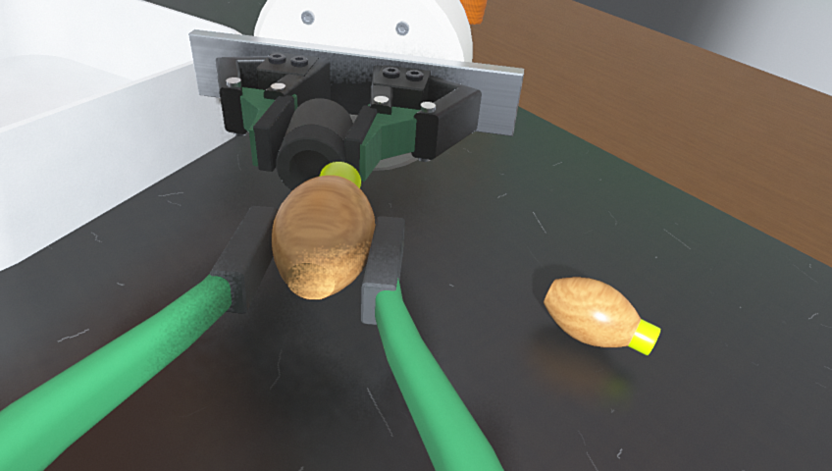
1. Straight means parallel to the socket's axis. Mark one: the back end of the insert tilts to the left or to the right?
left

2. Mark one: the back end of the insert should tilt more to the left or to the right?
right

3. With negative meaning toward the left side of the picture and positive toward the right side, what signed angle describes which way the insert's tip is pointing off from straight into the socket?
+3°

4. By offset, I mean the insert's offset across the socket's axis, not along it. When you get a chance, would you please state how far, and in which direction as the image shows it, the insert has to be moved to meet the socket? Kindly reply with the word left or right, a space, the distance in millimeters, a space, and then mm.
left 9 mm

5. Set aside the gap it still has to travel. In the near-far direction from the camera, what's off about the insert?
It's too near the camera.

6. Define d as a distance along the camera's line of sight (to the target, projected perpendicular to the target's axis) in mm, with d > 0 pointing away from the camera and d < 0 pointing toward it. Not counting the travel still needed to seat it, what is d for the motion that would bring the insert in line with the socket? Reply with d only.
8
